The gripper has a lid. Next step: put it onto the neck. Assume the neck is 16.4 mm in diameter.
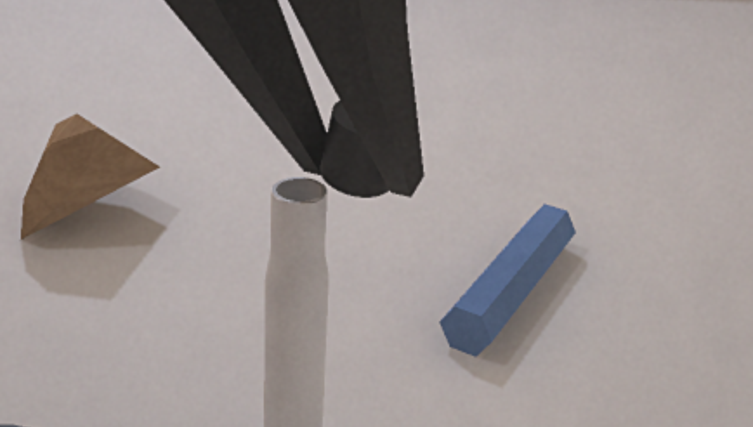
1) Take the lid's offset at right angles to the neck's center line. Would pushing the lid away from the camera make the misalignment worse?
Yes

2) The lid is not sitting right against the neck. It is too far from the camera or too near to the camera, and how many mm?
Too far from the camera, by 3.7 mm.

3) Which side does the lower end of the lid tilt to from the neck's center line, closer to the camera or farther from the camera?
farther

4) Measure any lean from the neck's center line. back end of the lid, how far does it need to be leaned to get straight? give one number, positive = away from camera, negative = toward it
+6°

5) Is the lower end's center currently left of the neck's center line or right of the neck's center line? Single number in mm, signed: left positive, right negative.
-16.5
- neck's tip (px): x=299, y=189
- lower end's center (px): x=356, y=176
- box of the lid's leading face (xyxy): [319, 154, 393, 198]
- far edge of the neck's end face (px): x=300, y=176
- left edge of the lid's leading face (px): x=319, y=170
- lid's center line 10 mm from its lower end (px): x=363, y=147
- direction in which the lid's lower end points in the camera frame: [-0.18, 0.83, 0.53]
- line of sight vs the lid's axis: 57°
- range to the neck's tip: 28.8 cm
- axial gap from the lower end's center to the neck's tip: 3.3 mm
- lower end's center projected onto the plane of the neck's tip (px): x=355, y=186
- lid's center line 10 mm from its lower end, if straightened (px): x=358, y=145
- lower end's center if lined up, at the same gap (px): x=299, y=179
